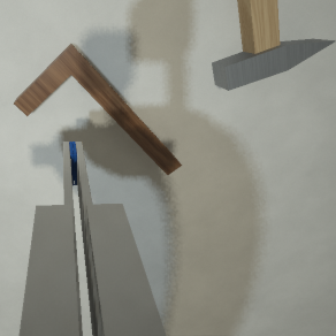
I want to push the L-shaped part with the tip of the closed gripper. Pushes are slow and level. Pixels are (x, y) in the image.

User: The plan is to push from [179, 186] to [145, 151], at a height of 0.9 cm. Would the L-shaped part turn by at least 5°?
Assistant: No.
